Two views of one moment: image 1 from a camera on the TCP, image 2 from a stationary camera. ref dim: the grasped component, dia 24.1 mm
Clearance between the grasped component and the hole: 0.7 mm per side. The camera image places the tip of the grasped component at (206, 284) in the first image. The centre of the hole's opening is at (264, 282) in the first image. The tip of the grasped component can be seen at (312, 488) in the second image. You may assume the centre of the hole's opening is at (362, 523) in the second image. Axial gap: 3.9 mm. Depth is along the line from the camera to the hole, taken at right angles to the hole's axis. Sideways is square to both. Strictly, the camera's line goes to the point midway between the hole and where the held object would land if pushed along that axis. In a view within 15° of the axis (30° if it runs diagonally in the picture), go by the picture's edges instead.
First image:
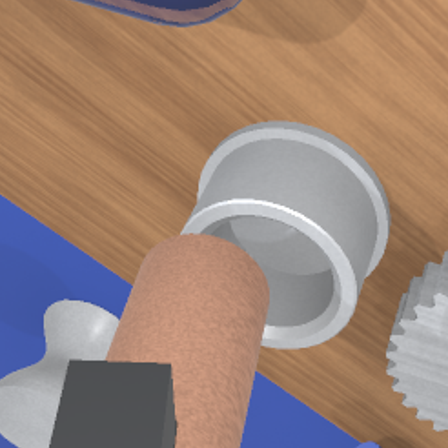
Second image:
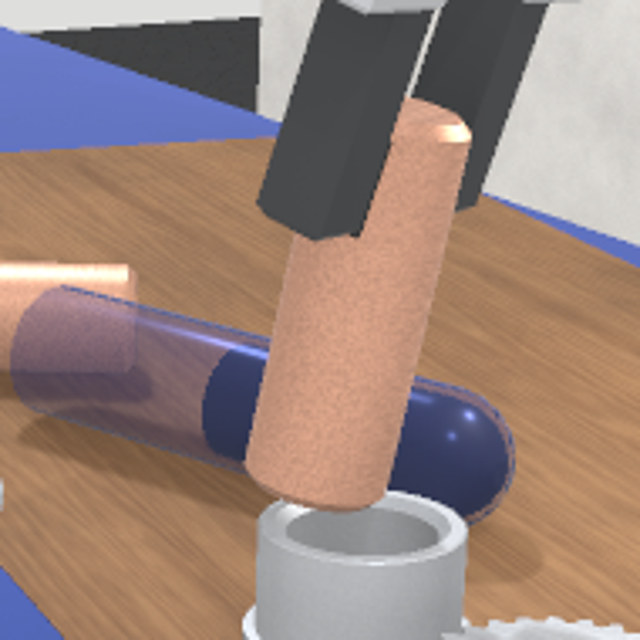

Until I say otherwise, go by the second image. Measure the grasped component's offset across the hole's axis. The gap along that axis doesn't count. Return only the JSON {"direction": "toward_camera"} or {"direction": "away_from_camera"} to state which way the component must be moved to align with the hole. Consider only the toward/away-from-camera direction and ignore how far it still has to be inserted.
{"direction": "toward_camera"}
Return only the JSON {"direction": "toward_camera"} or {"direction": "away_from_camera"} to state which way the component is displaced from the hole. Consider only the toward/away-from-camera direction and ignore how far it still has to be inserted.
{"direction": "away_from_camera"}
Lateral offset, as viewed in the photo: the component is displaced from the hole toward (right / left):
Left
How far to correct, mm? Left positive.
-9 mm
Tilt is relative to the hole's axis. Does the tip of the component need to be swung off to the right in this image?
Yes.
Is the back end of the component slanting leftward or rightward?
It slants rightward.
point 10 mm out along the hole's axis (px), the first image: (248, 318)
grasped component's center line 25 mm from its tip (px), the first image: (179, 377)
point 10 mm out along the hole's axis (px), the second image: (365, 466)
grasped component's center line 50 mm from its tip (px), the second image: (379, 199)
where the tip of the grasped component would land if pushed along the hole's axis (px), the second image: (312, 510)
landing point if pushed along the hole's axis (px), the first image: (213, 270)
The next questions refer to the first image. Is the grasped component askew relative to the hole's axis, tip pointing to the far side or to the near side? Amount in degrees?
far side, 8°
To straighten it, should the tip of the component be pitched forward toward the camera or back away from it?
The tip should be pitched forward toward the camera.
